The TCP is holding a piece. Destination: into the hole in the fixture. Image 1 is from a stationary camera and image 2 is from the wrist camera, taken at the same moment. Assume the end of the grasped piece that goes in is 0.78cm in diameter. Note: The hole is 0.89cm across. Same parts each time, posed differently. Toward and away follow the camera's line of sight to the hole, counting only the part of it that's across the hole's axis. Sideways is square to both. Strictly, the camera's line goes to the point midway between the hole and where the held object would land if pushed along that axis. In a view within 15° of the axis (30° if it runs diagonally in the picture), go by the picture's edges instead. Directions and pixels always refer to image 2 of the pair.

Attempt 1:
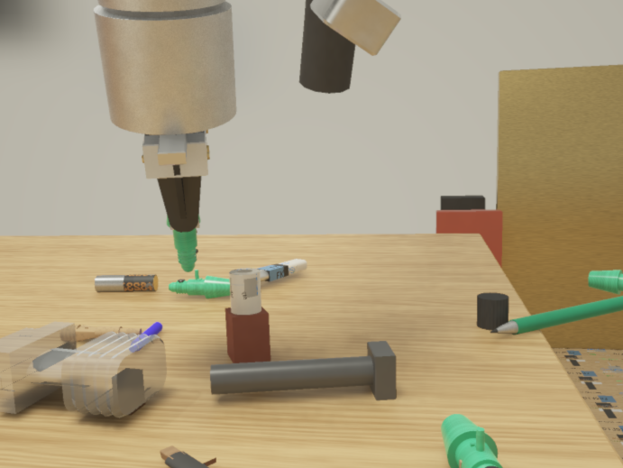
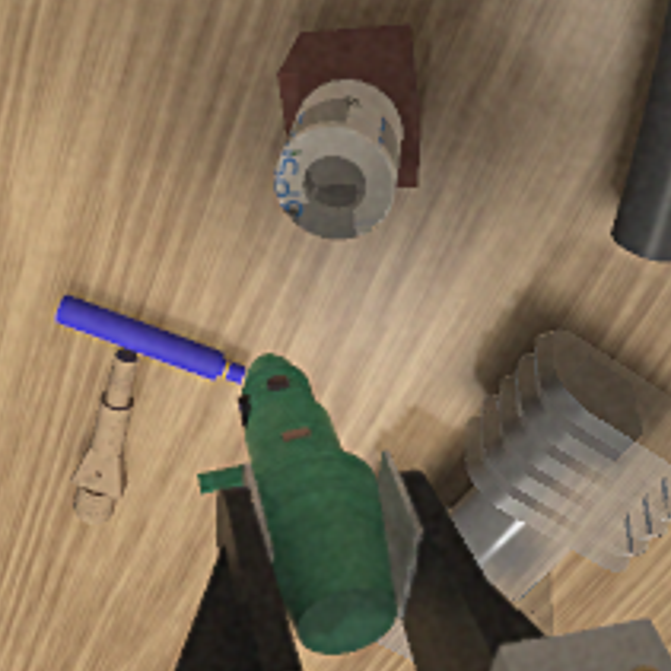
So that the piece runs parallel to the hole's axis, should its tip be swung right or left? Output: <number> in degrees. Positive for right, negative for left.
21
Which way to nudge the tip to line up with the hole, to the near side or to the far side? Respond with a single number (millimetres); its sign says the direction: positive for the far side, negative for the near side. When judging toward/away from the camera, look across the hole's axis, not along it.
-32.0
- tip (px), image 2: (267, 367)
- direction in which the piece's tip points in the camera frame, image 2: [-0.06, -0.55, 0.84]

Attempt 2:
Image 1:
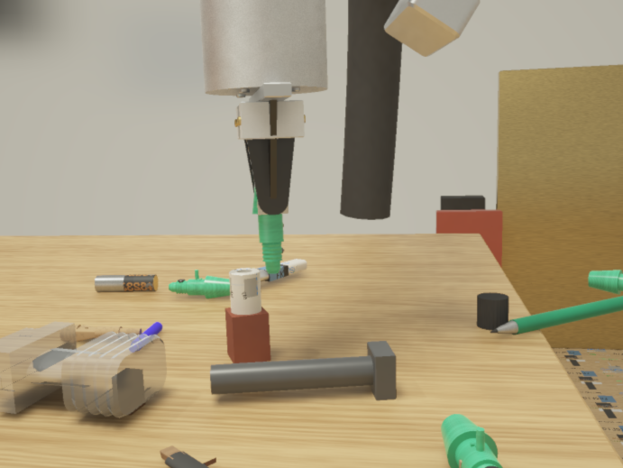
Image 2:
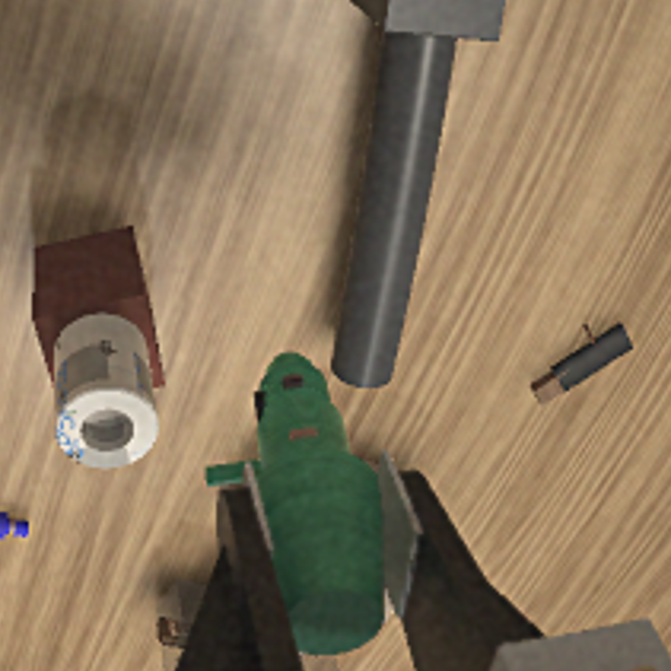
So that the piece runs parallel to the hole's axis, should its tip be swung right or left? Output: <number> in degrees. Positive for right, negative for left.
-6
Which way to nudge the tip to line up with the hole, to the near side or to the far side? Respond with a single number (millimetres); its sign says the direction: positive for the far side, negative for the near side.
8.4
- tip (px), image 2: (288, 365)
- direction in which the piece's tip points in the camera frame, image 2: [0.04, -0.56, 0.83]

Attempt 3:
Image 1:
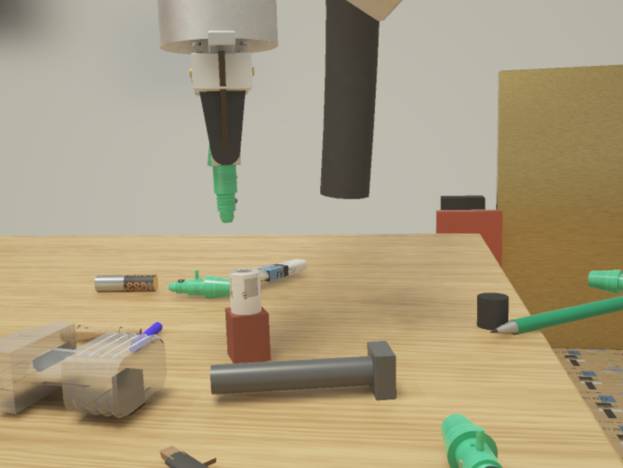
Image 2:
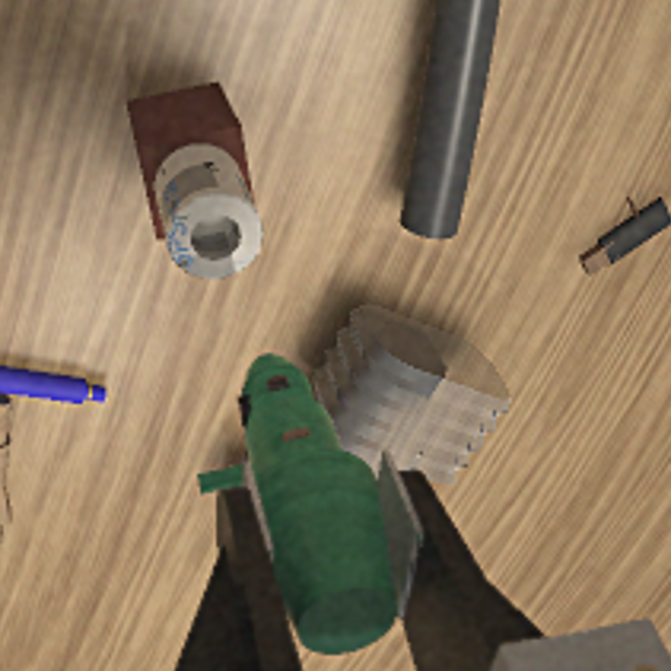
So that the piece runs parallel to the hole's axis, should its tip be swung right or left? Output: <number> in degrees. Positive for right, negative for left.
0
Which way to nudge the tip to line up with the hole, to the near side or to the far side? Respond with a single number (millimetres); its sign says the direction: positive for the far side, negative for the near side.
-9.0
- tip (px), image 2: (267, 367)
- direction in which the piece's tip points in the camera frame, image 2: [-0.06, -0.55, 0.84]

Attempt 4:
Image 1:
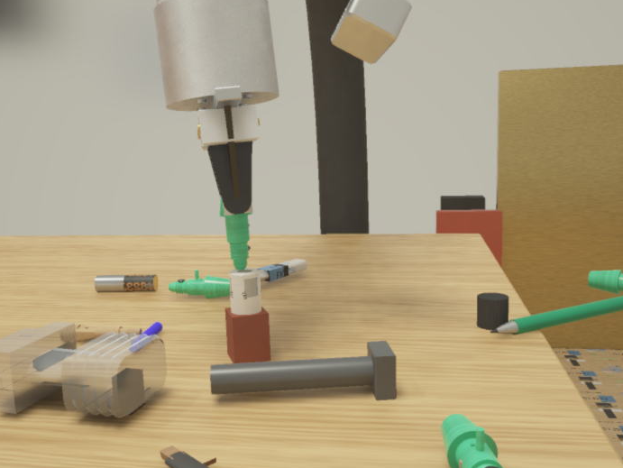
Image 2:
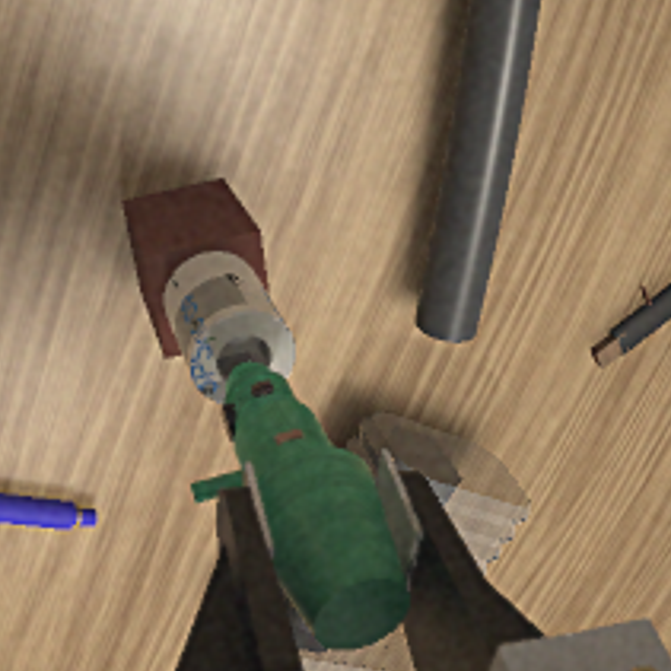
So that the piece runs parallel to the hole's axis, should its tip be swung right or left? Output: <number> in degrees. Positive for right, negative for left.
0
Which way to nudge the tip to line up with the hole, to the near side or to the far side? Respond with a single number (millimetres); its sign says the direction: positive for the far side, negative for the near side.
-1.8
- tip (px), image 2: (246, 376)
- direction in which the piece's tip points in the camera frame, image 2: [-0.15, -0.51, 0.85]

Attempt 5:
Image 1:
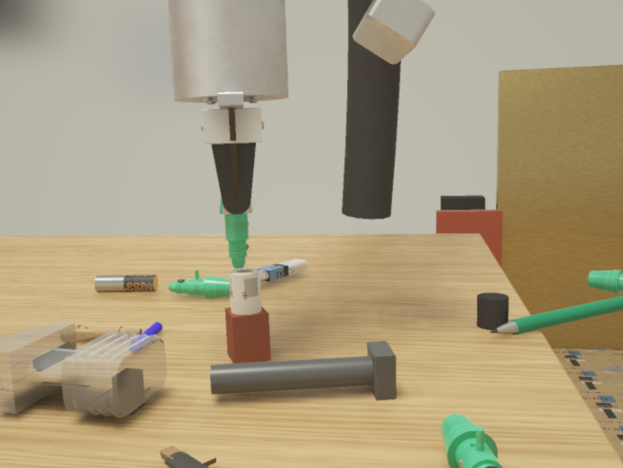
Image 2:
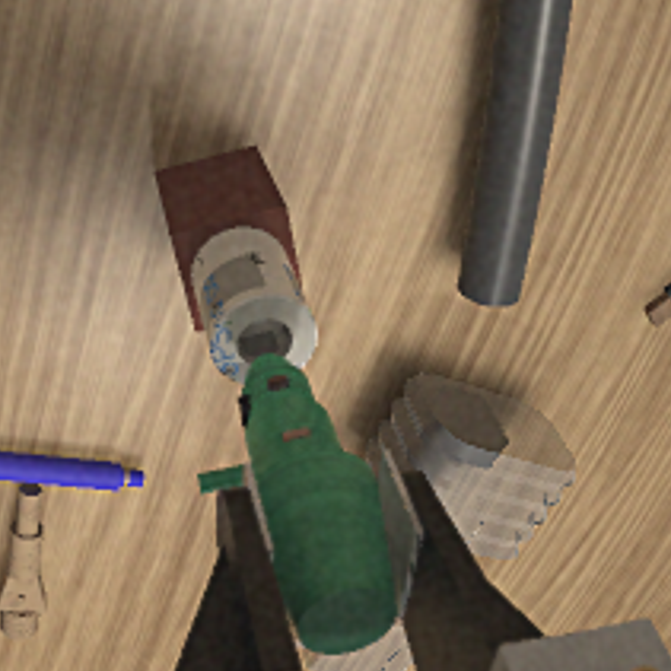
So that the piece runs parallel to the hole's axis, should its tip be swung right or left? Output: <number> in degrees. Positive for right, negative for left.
0
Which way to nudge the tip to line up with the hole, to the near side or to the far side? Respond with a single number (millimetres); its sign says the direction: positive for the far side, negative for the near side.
-3.0
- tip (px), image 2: (267, 367)
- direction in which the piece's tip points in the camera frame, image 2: [-0.06, -0.55, 0.84]

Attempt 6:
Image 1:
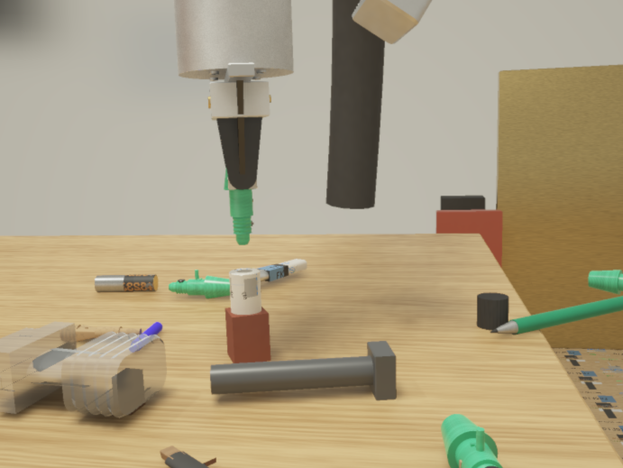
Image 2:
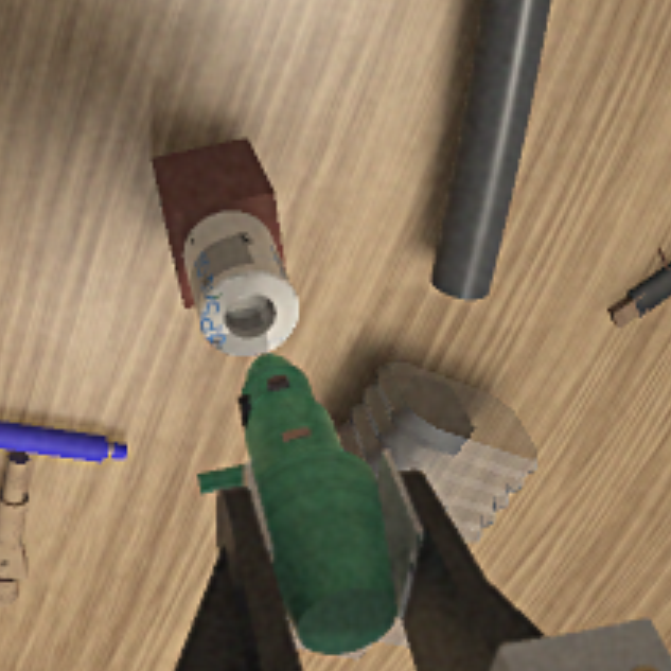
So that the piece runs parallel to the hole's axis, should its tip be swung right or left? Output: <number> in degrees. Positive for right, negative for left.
0
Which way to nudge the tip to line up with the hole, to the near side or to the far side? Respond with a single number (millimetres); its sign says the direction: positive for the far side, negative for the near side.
0.0
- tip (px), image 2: (267, 367)
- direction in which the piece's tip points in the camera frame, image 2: [-0.06, -0.55, 0.84]
